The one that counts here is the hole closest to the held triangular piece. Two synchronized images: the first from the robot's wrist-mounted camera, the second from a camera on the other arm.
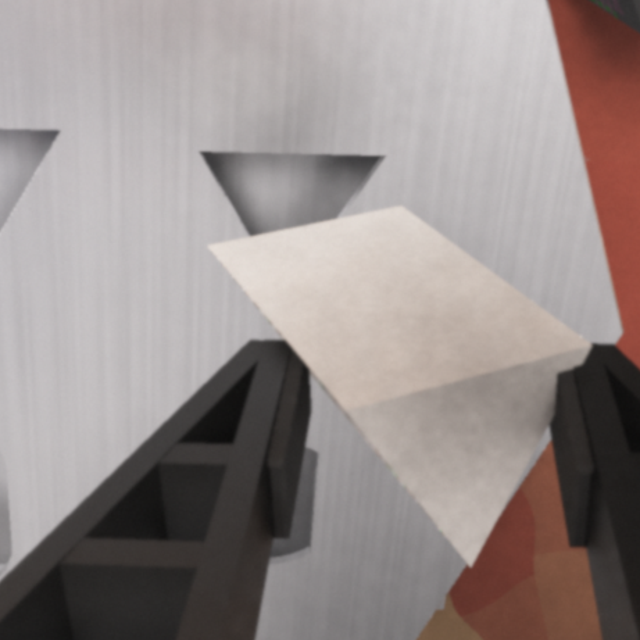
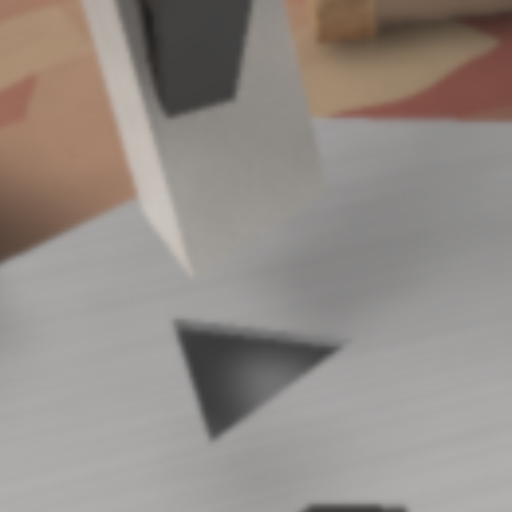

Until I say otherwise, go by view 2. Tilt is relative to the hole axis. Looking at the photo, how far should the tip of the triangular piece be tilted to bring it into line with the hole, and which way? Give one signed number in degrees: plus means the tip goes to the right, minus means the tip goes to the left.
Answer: -5°
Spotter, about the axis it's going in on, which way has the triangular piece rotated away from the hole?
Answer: Counterclockwise
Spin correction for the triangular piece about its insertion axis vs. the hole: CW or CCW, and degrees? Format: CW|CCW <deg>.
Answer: CW 6
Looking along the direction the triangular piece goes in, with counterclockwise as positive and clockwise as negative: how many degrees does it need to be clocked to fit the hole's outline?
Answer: -6°
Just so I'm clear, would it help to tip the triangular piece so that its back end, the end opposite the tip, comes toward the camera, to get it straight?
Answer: Yes
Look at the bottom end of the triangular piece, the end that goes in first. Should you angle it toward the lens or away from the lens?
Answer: away
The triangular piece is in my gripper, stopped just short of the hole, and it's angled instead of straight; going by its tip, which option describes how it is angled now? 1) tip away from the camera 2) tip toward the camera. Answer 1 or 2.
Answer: 2
